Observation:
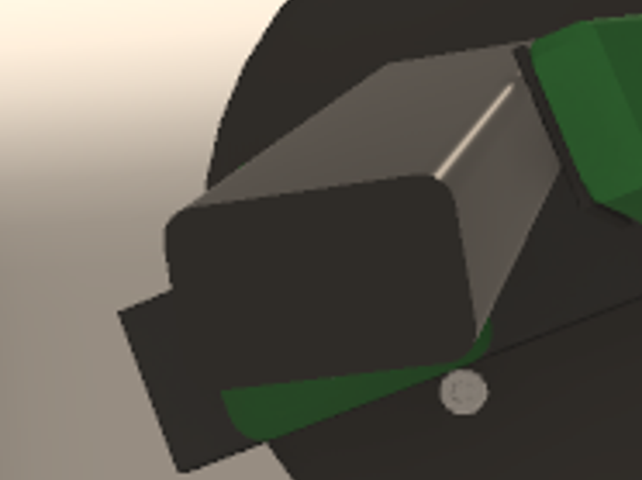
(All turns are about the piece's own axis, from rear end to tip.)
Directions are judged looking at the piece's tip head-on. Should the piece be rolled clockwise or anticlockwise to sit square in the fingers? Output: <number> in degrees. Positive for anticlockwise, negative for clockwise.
14.5
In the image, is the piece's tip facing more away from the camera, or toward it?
toward
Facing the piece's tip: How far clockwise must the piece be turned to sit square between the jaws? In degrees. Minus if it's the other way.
-14.5
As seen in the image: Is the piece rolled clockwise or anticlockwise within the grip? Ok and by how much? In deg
clockwise, 14.5°
